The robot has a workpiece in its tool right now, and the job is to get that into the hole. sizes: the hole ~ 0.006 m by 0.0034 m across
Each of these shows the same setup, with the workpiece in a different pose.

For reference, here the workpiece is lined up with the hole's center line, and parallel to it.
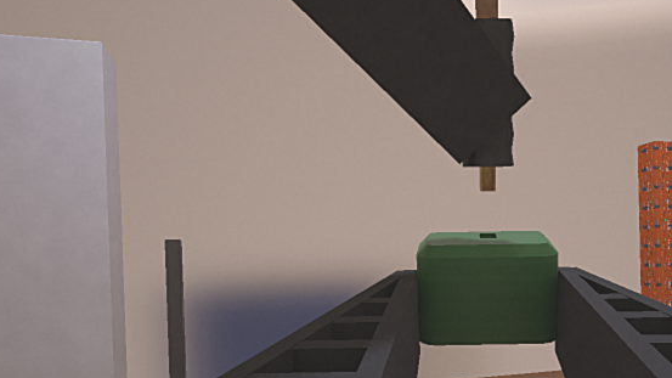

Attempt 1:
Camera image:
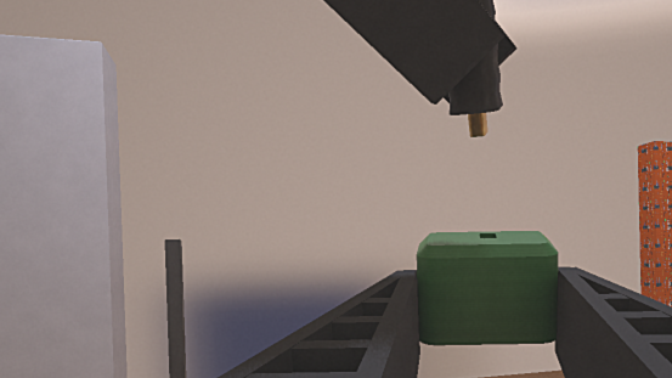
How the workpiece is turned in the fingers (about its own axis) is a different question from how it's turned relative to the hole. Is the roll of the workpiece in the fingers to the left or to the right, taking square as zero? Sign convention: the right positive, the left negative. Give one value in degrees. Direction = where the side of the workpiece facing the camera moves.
+1
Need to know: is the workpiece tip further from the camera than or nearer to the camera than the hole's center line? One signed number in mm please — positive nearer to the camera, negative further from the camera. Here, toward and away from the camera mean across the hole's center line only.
-4.1
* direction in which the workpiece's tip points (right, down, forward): [0.11, 0.93, 0.36]

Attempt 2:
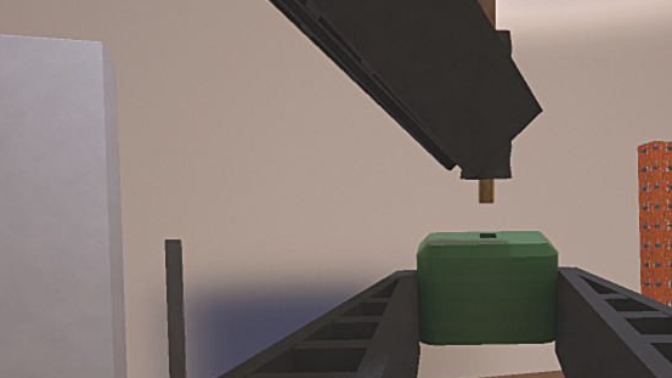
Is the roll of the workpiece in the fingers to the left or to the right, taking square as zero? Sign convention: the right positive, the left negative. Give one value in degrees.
-20
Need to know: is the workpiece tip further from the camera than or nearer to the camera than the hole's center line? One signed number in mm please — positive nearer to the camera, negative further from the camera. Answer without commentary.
+1.6
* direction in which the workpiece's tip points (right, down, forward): [0.02, 0.97, 0.23]

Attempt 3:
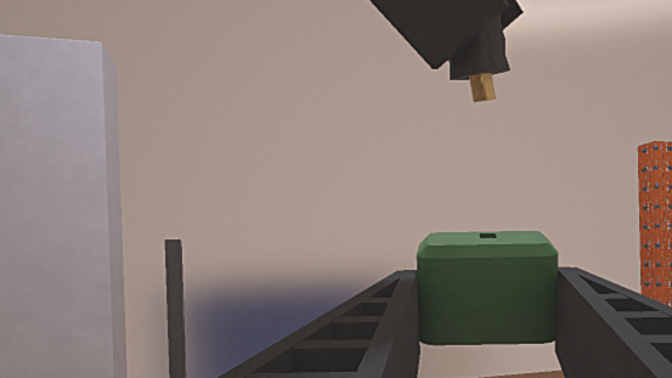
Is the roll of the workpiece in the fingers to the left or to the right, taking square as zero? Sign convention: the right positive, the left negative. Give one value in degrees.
-10
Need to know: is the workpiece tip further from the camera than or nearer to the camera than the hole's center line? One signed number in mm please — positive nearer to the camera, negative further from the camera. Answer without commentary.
-3.4
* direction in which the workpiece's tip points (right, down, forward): [0.18, 0.96, 0.20]

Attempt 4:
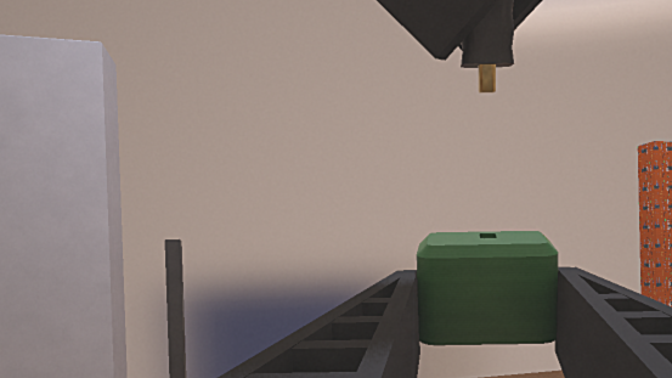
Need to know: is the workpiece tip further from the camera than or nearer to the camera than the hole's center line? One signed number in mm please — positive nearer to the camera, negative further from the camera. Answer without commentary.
0.0
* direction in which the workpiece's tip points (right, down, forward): [0.02, 0.97, 0.24]

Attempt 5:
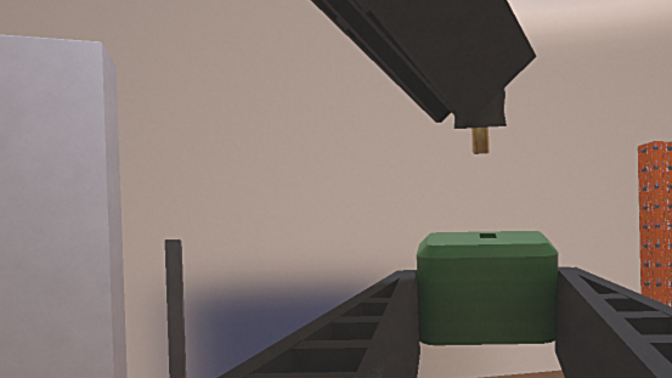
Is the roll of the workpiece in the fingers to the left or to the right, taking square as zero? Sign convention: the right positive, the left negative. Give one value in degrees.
-17
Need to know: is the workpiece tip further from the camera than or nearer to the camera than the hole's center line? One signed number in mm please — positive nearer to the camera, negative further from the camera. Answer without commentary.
+0.3
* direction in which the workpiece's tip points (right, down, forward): [0.06, 0.97, 0.23]

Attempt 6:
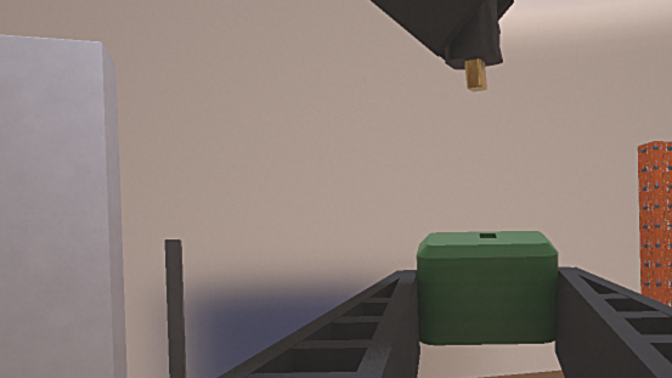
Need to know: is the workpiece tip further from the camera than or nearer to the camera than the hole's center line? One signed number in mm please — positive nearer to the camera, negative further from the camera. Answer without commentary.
+0.7
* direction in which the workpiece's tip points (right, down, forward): [0.11, 0.99, 0.12]

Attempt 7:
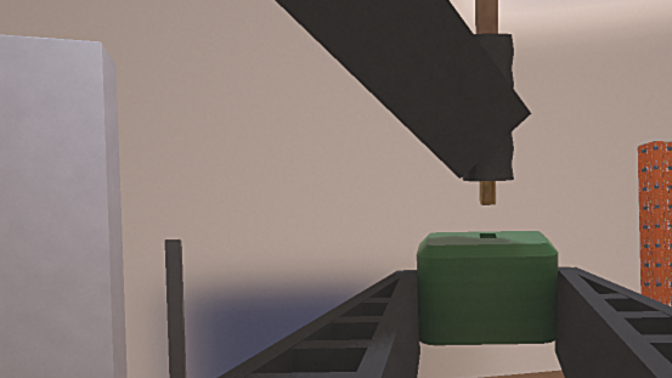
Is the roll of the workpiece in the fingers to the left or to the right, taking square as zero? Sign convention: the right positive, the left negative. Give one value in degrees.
0
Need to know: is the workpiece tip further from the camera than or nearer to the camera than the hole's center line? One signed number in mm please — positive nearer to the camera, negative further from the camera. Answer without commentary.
+0.1
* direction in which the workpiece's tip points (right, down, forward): [0.02, 0.97, 0.23]
